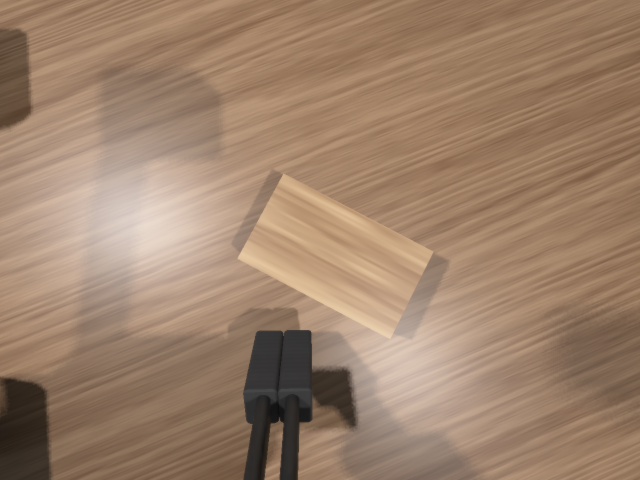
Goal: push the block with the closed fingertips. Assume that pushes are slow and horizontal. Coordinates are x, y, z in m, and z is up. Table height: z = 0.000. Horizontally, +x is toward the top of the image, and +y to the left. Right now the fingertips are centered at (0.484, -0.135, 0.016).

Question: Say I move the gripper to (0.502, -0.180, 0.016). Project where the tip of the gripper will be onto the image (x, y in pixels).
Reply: (410, 293)

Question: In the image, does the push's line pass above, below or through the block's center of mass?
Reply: Below it

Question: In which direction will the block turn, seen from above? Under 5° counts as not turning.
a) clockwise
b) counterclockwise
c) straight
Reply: b

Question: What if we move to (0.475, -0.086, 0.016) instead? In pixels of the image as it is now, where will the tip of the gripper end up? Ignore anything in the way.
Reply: (144, 370)
